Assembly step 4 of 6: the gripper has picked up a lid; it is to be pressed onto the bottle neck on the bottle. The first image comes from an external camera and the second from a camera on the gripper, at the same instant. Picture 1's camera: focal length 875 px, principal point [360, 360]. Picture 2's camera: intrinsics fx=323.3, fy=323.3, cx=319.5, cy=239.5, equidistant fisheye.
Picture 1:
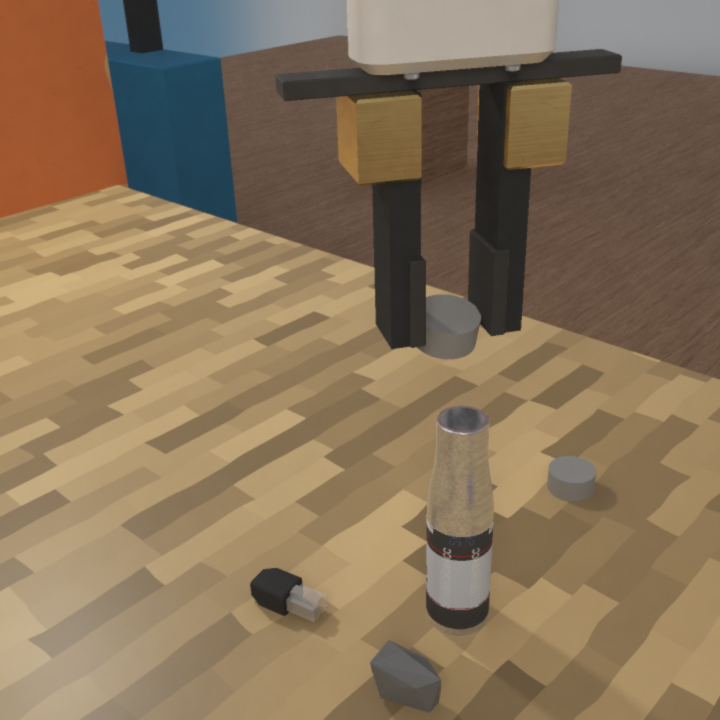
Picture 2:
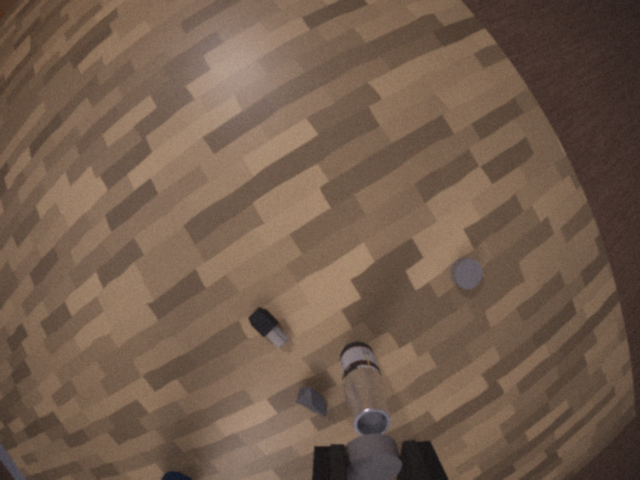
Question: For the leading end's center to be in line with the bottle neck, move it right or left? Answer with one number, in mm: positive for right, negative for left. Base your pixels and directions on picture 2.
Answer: +4.1
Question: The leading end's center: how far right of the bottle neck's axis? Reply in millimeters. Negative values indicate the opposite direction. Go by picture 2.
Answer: -4.1
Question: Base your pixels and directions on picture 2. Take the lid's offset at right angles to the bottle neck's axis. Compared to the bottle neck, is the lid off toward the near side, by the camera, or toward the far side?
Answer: Toward the near side, 8.7 mm.
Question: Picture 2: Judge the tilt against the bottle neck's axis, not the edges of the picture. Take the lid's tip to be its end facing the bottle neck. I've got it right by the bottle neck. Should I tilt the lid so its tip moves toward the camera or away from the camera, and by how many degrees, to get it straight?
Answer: Tip away from the camera, 13°
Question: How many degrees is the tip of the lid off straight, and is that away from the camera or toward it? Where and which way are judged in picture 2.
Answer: 13°, toward the camera
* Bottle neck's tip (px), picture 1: [462, 418]
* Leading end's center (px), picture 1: [443, 339]
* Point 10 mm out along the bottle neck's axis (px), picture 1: [463, 397]
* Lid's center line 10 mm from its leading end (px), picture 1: [447, 318]
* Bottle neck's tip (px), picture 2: [372, 424]
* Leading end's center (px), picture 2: [369, 450]
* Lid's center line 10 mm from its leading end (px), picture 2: [372, 466]
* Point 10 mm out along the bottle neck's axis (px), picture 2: [374, 434]
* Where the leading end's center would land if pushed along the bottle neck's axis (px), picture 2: [362, 413]
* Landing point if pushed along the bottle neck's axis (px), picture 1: [442, 411]
